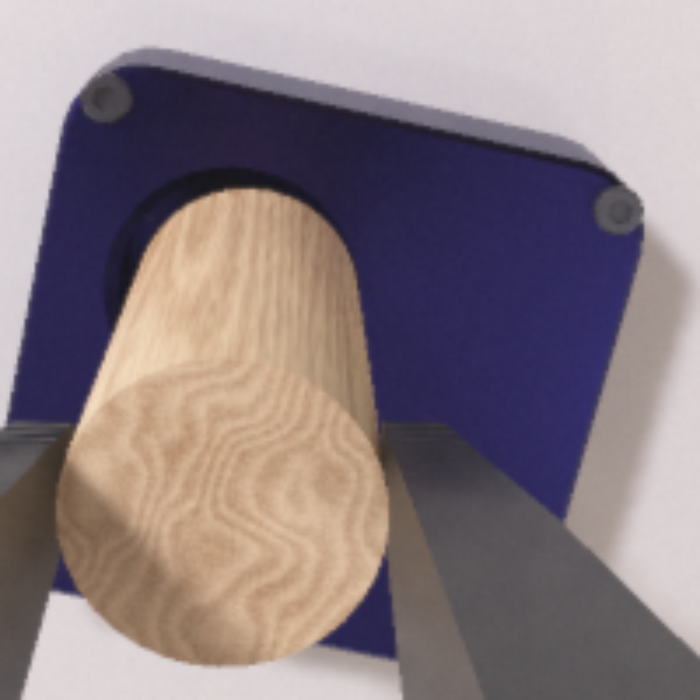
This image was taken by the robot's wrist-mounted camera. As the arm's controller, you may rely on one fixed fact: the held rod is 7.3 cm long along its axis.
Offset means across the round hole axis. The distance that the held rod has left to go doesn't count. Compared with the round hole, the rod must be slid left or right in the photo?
Left
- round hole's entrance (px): x=230, y=292
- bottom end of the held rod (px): x=247, y=296
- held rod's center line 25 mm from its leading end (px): x=240, y=353
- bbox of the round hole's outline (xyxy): [117, 181, 343, 399]
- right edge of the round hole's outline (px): x=343, y=306
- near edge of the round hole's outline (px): x=245, y=182
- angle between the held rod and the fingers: 3.1°
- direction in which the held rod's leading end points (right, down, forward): [0.00, -0.23, 0.97]
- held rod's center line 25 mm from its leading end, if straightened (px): x=240, y=353
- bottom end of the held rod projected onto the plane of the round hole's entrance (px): x=247, y=291
